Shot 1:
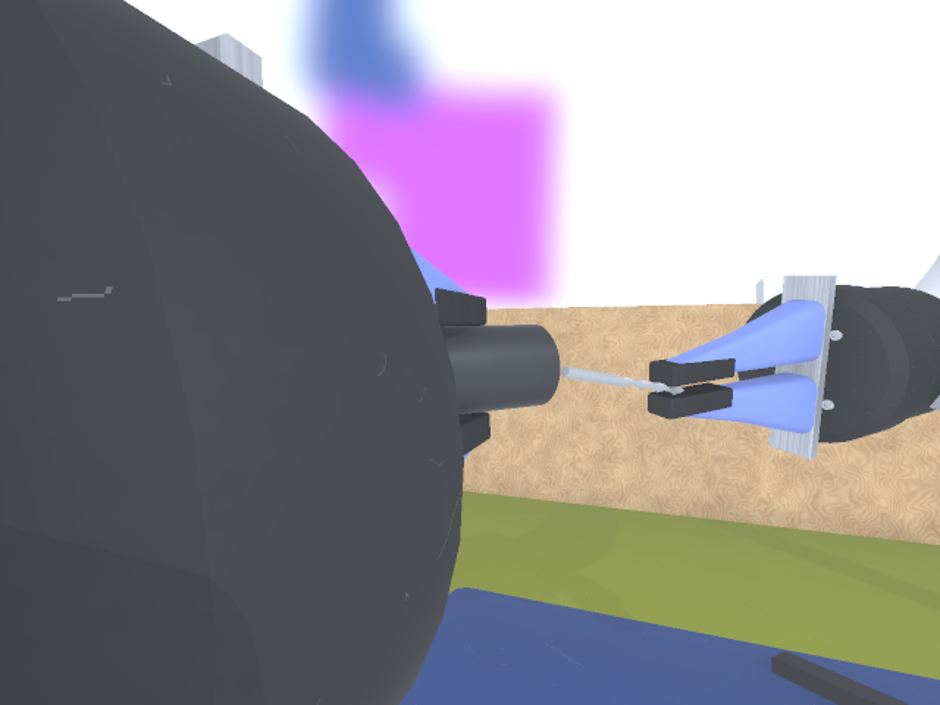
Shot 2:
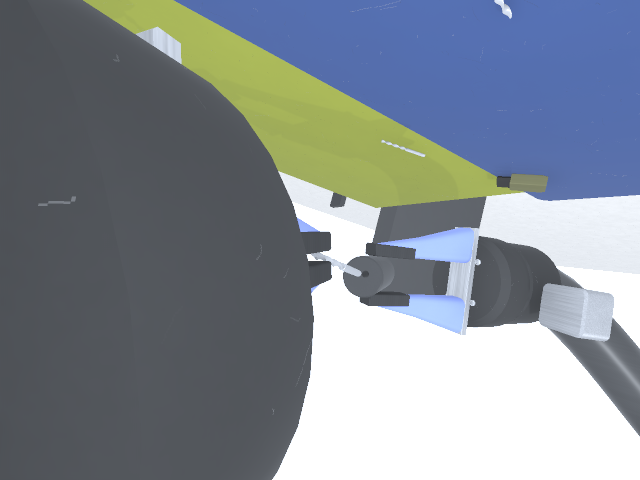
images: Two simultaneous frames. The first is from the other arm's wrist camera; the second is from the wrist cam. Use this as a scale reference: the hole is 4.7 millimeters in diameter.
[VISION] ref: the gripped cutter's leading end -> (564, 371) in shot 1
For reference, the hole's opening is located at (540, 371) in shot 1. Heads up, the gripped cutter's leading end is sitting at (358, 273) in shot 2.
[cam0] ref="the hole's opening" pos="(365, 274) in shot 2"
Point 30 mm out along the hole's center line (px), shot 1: (609, 366)
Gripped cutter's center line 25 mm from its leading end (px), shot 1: (613, 380)
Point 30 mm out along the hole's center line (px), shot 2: (352, 278)
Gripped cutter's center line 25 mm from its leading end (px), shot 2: (344, 267)
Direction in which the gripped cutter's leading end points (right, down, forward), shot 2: [0.41, 0.22, 0.88]
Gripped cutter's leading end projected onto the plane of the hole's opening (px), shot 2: (362, 272)
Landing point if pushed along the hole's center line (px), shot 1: (537, 373)
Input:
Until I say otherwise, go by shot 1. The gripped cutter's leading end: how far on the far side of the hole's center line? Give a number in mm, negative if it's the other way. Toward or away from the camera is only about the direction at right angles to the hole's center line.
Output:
2.0
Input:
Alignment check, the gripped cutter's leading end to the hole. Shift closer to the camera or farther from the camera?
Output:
Closer
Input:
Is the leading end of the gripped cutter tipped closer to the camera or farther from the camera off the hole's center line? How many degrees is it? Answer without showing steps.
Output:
5.7° closer
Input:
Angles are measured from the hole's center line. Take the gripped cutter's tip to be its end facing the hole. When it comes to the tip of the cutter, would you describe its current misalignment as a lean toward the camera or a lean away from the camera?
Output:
Toward
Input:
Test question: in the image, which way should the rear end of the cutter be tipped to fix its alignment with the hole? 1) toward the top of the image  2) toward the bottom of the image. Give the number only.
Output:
1
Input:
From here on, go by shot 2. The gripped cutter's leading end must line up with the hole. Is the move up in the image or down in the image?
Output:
Down
